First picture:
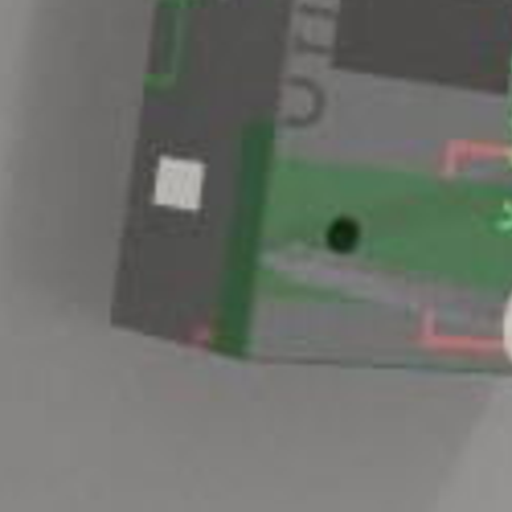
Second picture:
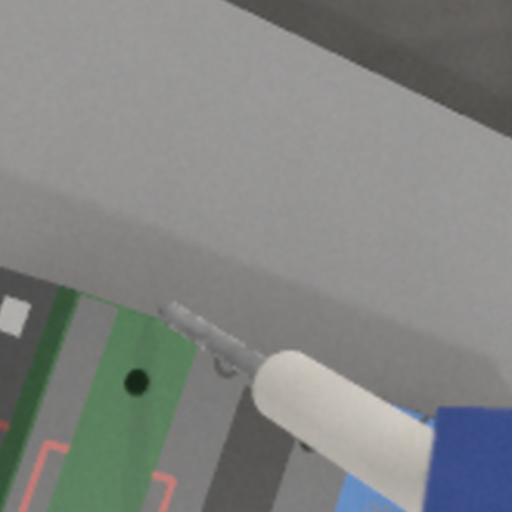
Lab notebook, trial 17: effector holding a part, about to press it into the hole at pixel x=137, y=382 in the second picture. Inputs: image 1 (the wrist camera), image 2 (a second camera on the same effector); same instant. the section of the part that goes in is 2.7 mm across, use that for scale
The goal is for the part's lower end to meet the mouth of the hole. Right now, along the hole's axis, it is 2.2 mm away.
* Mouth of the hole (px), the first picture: (344, 236)
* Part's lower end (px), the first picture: (259, 254)
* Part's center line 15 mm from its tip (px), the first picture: (379, 283)
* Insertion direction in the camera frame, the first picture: [-0.68, -0.04, 0.74]
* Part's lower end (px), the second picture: (158, 305)
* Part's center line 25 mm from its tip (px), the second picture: (251, 364)
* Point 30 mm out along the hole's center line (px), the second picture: (269, 432)
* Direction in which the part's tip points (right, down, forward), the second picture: [-0.48, -0.19, 0.85]
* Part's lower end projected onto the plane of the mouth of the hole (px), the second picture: (149, 303)
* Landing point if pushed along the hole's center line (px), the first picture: (245, 251)
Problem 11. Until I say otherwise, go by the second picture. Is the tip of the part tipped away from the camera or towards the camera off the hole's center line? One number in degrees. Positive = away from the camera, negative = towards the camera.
1.8
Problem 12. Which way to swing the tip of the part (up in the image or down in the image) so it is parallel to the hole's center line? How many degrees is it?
7.0 deg down
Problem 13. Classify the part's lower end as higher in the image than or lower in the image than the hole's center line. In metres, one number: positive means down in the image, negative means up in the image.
-0.0090
